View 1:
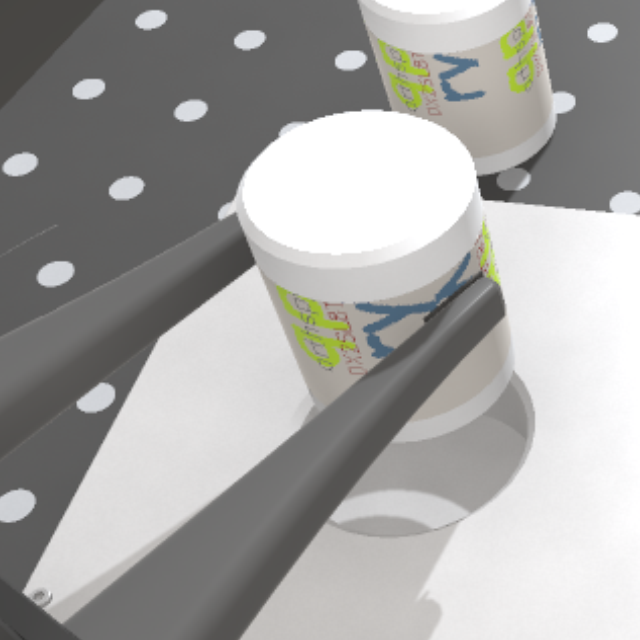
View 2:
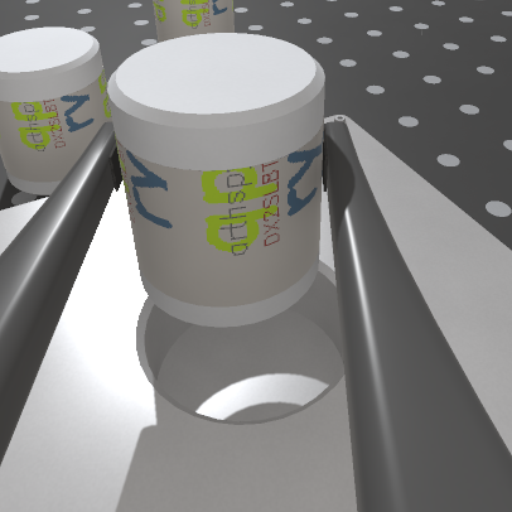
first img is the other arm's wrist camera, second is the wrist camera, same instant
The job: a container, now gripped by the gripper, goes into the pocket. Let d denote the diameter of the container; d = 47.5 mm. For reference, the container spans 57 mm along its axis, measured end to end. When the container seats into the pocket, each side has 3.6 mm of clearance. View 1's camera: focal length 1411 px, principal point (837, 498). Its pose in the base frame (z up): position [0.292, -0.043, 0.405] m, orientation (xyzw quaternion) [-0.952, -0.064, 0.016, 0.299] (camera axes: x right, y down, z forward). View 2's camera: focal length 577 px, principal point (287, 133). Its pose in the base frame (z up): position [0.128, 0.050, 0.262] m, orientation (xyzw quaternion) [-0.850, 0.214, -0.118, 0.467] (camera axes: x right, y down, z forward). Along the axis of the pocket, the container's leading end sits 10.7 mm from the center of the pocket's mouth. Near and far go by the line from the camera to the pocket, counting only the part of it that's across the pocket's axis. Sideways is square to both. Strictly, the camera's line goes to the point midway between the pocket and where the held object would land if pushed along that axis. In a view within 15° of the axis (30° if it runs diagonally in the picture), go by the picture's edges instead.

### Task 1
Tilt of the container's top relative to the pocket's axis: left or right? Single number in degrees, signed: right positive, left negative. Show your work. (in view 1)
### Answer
Leading end at (414, 369)
50 mm back along its center line: (363, 206)
If it were straight, that would be at (356, 211)
The difference has a component of 8.5 px right
At about 5.0 px/mm, that's 8.5 / 5.0 = 1.7 mm
Its top leans asin(1.7 / 50) = 2° that way, so its leading end points left
So: 2
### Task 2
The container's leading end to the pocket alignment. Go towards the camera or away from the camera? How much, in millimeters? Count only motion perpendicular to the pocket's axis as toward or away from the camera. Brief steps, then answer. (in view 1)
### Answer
View 1: leading end at (414, 369), pocket at (410, 433)
View 2: leading end at (230, 262), pocket at (248, 318)
Let g be the gap along the axis, d the offset away from view 1's camera, and s the offset to the right in view 1
s ≈ 6.1 mm
In view 1 it looks 13.7 mm out along the axis: 0.65 g + 0.76 d - 0.01 s = 13.7
In view 2 it looks -3.9 mm across the axis (right is positive): -0.82 d + 0.57 s = -3.9
Solving: g = 10.7 mm, d = 9.0 mm
So: towards, 9.0 mm
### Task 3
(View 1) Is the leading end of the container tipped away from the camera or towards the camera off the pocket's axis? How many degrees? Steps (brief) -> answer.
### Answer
Leading end at (414, 369)
50 mm back along its center line: (363, 206)
If it were straight, that would be at (356, 211)
The difference has a component of 3.7 px away from the camera
At about 3.34 px/mm, that's 3.7 / 3.34 = 1.1 mm
Its top leans asin(1.1 / 50) = 1° that way, so its leading end points towards the camera
So: towards, 1°
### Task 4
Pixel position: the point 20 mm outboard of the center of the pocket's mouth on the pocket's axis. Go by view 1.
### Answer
(388, 379)
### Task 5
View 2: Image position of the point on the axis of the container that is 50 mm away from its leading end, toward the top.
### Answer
(219, 96)
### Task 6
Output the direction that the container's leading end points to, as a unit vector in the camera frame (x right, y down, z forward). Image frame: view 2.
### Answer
[0.00, 0.86, 0.50]
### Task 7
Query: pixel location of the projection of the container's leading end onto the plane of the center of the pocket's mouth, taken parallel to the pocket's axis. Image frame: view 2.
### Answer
(232, 290)
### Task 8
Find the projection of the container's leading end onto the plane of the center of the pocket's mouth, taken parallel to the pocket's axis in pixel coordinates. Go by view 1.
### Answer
(424, 397)
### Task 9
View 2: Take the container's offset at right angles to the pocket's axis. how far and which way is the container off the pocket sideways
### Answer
3.8 mm left
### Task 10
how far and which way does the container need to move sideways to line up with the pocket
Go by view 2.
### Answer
3.8 mm right
